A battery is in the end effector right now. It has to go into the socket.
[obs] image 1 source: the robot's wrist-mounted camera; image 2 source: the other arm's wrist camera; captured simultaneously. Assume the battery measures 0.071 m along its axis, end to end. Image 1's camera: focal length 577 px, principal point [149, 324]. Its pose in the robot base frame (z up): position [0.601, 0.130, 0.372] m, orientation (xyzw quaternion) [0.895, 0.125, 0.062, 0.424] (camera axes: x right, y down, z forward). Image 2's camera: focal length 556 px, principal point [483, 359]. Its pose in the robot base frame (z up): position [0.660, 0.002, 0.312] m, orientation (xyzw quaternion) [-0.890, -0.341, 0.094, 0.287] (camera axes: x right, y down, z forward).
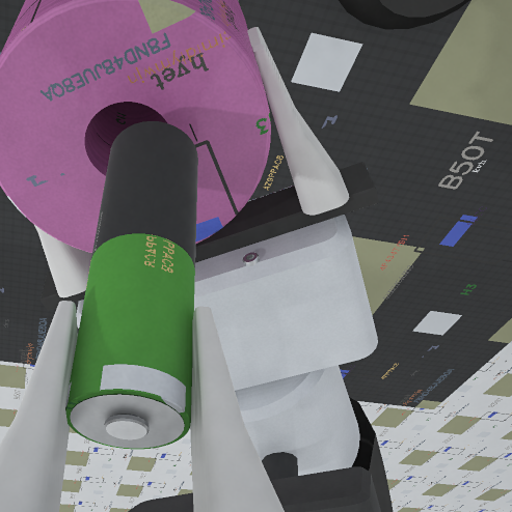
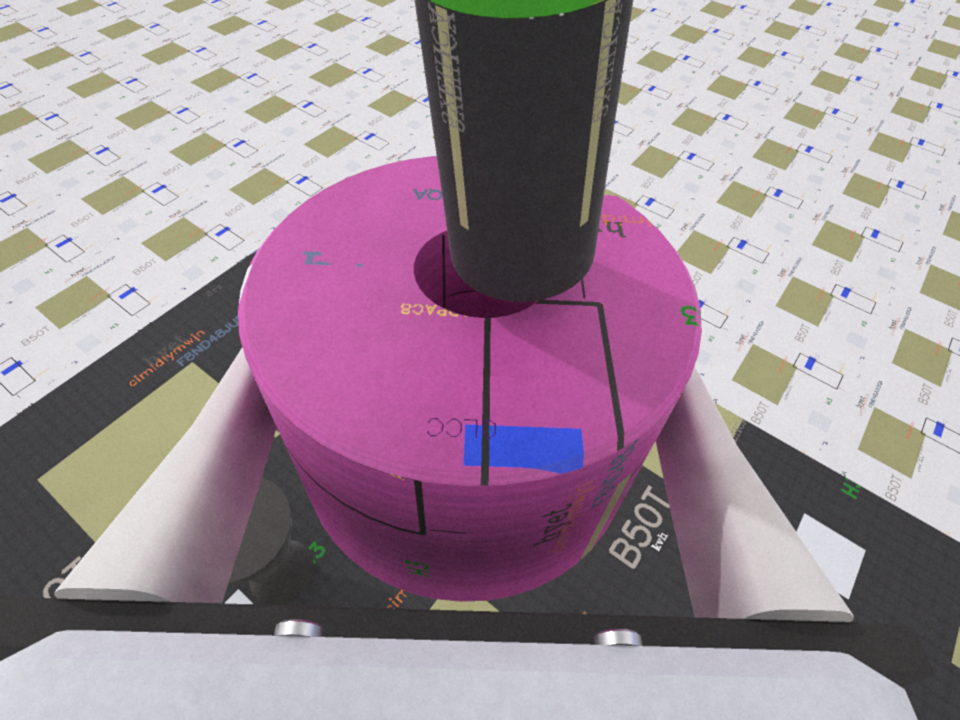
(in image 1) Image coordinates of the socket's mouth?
[129, 144]

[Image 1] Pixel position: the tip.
[154, 159]

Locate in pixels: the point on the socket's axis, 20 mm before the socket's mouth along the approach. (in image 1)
[125, 190]

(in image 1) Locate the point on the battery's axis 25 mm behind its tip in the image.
[146, 232]

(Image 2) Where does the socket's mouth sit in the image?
[482, 267]

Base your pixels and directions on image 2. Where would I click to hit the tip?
[522, 248]

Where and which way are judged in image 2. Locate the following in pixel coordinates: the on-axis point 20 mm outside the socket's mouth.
[489, 151]

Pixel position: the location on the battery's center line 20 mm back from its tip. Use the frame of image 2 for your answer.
[522, 123]

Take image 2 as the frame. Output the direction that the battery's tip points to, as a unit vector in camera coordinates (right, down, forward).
[0.05, 0.57, 0.82]

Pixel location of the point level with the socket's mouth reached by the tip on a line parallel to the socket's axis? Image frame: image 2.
[518, 280]

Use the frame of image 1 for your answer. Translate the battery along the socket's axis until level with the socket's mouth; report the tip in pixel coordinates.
[154, 145]

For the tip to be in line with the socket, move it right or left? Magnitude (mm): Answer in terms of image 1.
6.2 mm left

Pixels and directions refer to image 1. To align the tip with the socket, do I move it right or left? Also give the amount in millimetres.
6.2 mm left

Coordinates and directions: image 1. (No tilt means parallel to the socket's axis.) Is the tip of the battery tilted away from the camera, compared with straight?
No

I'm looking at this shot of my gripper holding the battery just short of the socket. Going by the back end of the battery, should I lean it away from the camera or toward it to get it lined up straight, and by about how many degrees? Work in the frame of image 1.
Toward the camera, 6°

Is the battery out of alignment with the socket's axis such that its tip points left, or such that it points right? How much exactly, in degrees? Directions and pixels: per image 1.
3 degrees right

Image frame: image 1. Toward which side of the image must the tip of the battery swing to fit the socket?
Left

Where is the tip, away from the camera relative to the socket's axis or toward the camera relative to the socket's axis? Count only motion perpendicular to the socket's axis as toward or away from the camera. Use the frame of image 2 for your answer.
Toward
